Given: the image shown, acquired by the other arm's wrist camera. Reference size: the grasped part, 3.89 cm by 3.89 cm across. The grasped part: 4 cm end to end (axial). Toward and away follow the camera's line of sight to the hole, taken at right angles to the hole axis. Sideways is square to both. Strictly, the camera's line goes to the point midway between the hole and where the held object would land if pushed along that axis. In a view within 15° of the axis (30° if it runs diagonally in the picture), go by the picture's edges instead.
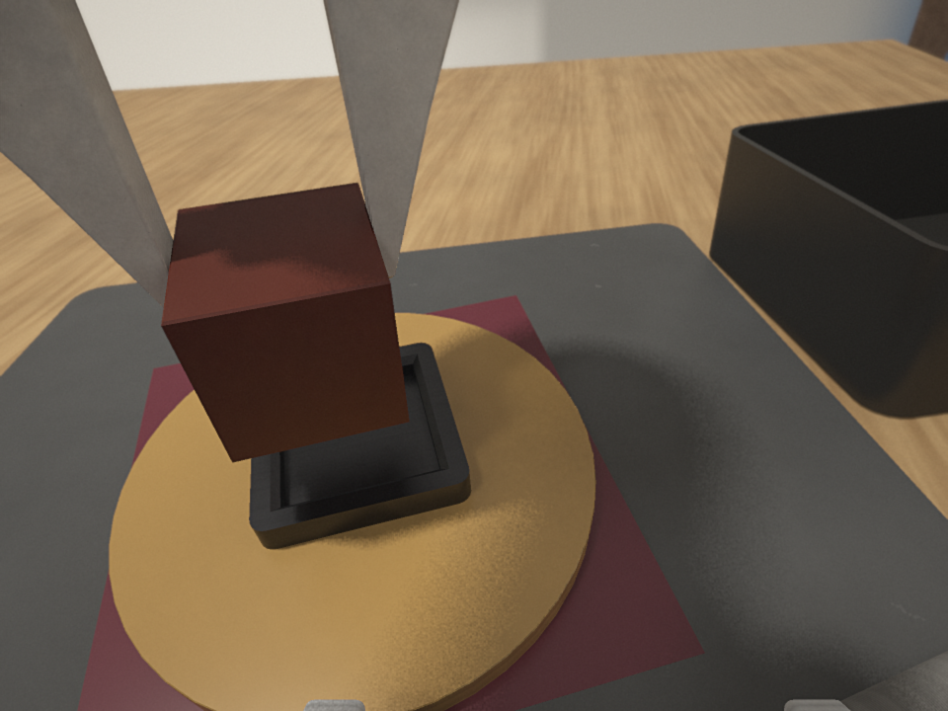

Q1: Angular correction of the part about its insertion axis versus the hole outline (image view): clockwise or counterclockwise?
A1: clockwise
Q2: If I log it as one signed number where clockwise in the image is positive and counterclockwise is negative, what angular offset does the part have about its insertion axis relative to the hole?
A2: -2°
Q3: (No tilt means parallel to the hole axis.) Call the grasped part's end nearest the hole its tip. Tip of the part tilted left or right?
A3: Left
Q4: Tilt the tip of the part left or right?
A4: Right
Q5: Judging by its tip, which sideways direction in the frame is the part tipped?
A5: Left
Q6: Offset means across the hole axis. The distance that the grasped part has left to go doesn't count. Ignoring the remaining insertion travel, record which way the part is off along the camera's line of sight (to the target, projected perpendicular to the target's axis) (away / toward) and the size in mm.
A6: Toward, 5 mm
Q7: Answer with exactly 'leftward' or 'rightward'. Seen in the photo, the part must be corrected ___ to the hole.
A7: rightward
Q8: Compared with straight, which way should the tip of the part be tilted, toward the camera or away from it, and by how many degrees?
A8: Toward the camera, 2°
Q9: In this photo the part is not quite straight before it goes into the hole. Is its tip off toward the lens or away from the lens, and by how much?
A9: Away from the lens, 2°
